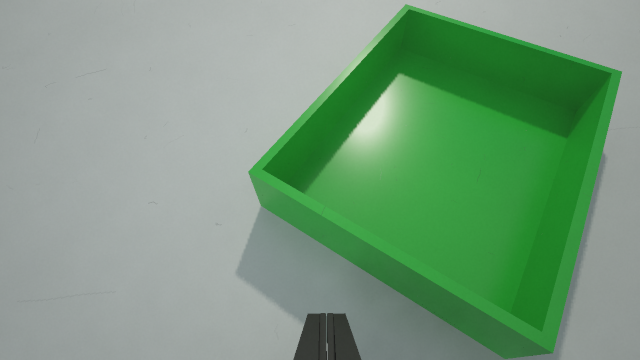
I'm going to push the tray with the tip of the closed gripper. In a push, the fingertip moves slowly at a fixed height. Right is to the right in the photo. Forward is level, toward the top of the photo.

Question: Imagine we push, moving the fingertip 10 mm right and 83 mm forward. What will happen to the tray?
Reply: It slides, and turns clockwise by about 25° (seen from above).
